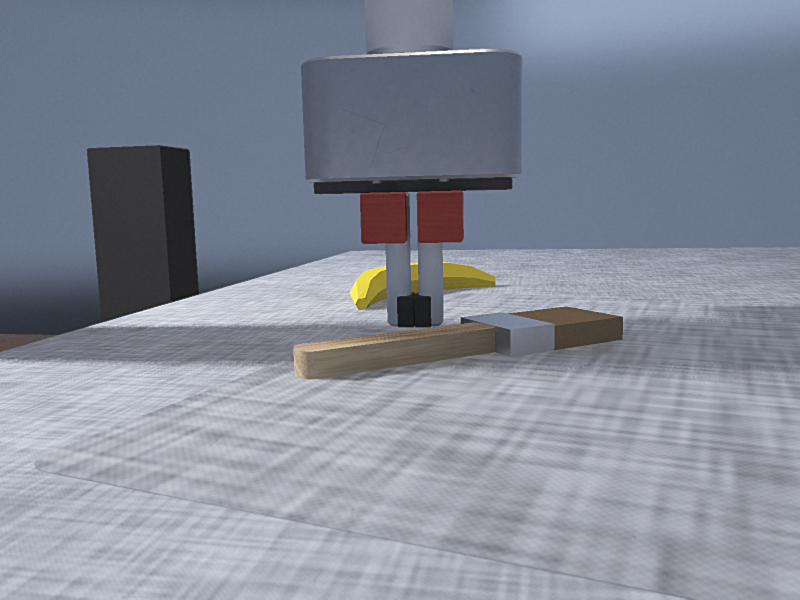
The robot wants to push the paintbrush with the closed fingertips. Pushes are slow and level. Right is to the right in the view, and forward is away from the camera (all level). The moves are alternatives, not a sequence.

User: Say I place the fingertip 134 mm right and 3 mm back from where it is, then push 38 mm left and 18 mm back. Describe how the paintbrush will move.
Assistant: It slides along with almost no turn.

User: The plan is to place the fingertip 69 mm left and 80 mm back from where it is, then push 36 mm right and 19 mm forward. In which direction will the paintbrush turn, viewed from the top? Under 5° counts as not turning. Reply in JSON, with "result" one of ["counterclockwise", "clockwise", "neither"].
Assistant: {"result": "neither"}

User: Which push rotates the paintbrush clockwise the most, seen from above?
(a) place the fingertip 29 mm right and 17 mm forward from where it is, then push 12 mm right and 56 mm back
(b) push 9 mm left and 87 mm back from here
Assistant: (a)

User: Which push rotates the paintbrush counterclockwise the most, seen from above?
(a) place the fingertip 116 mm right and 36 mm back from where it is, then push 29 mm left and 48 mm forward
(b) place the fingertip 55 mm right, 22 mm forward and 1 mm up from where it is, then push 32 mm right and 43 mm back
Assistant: (a)
